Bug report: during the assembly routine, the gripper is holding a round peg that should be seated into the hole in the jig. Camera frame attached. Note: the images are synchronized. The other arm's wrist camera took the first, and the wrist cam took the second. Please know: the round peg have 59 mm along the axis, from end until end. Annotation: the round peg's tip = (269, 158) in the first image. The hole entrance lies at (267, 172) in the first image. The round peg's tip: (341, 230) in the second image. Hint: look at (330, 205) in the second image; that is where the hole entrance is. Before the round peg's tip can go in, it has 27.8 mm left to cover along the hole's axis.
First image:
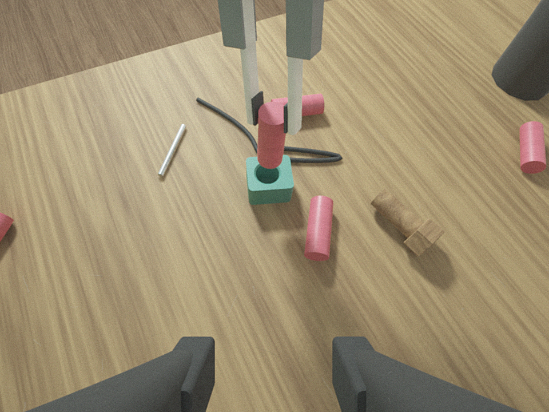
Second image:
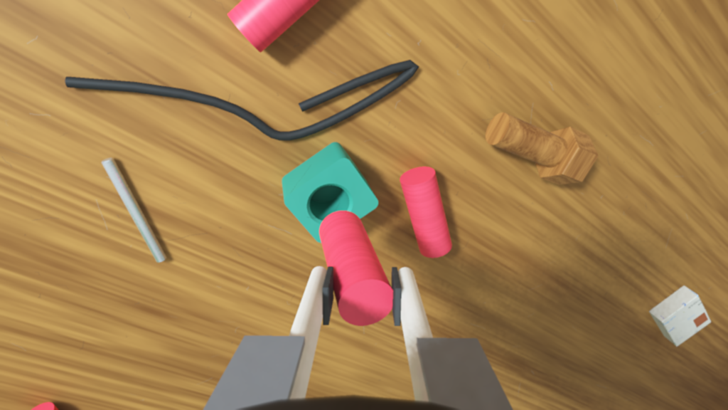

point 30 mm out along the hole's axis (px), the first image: (269, 154)
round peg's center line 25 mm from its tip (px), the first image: (271, 140)
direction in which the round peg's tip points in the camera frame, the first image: [-0.06, 0.46, 0.89]
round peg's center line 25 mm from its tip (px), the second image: (350, 256)
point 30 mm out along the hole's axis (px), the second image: (338, 230)
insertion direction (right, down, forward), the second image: [-0.22, -0.43, 0.88]
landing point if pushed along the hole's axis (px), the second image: (332, 206)
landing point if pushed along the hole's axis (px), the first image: (268, 174)
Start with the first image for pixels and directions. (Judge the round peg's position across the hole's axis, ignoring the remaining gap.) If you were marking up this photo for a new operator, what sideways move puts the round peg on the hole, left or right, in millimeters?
Left, 1.0 mm
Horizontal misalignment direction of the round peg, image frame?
right
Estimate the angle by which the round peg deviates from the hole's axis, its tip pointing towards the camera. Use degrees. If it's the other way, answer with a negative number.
0
